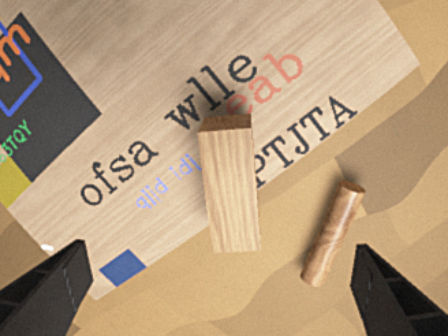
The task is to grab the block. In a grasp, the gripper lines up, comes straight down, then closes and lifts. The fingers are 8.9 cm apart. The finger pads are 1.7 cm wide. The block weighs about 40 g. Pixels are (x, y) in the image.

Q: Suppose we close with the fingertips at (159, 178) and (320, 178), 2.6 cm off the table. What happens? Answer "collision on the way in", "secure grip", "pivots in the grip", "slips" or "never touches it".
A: secure grip
